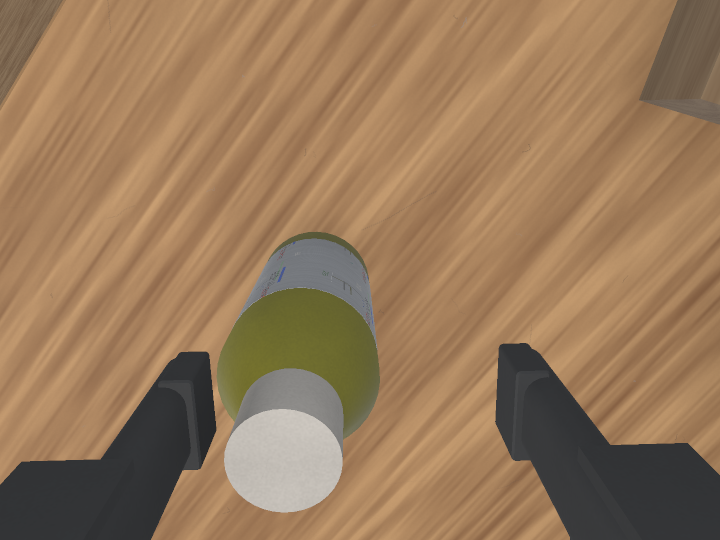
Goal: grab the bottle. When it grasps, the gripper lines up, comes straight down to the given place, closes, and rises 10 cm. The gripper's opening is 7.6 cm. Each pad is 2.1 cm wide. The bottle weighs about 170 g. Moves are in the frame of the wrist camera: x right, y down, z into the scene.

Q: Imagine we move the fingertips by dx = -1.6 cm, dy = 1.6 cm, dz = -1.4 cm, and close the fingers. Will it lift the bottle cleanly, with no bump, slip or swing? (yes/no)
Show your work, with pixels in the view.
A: Open fingertips: (135, 468) and (445, 459)
Their height above the table: 14.1 cm
Way in: clear.
The fingers overlap it by 0.4 cm from their tips.
Width at the pads: 2.7 cm
Once gripped, the pads press on it head-on.
Weight: about 170 g
Center of mass: (307, 331), 0.4 cm horizontally from the middle of where it's gripped
The pads can hold that.
Answer: yes

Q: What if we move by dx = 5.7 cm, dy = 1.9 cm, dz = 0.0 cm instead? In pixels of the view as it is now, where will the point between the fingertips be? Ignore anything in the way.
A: (566, 459)

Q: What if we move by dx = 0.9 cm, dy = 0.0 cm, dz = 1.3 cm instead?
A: (388, 379)
